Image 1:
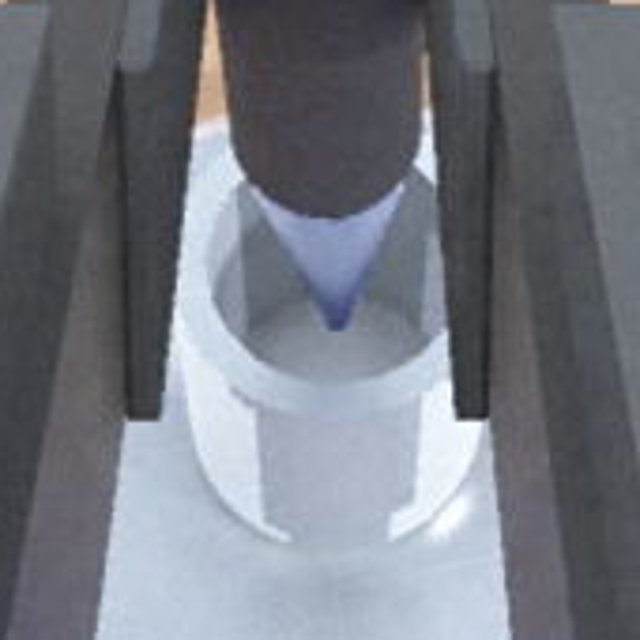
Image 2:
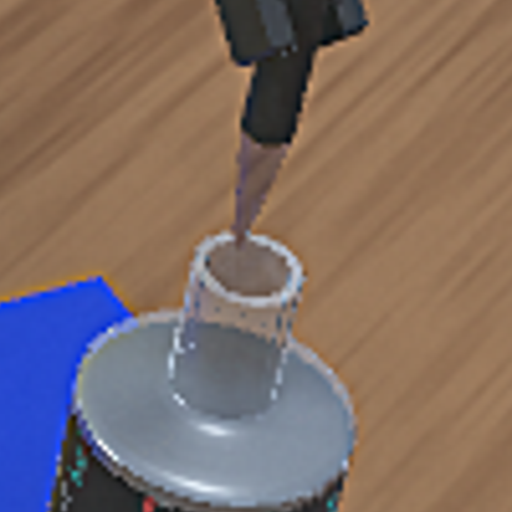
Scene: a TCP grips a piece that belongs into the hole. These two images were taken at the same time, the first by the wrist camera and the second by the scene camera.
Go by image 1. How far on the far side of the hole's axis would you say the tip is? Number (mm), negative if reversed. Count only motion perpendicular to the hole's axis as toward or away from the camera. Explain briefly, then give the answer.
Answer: Image 1: tip at (336, 317), hole at (335, 260)
Image 2: tip at (237, 245), hole at (248, 268)
Let g be the gap along the axis, d the offset away from image 1's camera, and s the offset to the right in image 1
s ≈ 0.0 mm
In image 1 it looks -3.3 mm out along the axis: 0.37 g + 0.93 d = -3.3
In image 2 it looks 3.4 mm out along the axis: 0.77 g - 0.47 d - 0.42 s = 3.4
Solving: g = 1.8 mm, d = -4.3 mm
So: -4.3
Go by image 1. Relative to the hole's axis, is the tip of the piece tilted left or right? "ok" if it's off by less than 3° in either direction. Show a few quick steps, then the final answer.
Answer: Tip at (336, 317)
30 mm back along its center line: (324, 99)
If it were straight, that would be at (336, 99)
The difference has a component of 11.1 px left
At about 20.42 px/mm, that's 11.1 / 20.42 = 0.5 mm
Its upper end leans asin(0.5 / 30) = 1° that way, so its tip points right
So: ok
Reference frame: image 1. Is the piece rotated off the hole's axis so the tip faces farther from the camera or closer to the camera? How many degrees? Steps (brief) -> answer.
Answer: Tip at (336, 317)
30 mm back along its center line: (324, 99)
If it were straight, that would be at (336, 99)
The difference has a component of 0.5 px farther from the camera
At about 18.56 px/mm, that's 0.5 / 18.56 = 0.0 mm
Its upper end leans asin(0.0 / 30) = 0° that way
So: 0°
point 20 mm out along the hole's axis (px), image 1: (335, 120)
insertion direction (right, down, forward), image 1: [-0.01, 0.48, 0.88]
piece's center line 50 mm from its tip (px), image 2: (295, 21)
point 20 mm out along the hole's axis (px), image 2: (269, 181)
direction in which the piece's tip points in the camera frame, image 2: [-0.16, 0.84, 0.53]
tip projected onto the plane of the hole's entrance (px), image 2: (235, 253)
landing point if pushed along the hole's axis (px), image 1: (336, 328)
